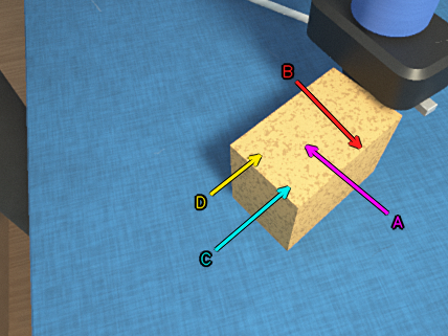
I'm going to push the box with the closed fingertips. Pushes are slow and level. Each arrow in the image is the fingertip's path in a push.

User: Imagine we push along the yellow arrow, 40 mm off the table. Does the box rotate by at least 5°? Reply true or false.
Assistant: true
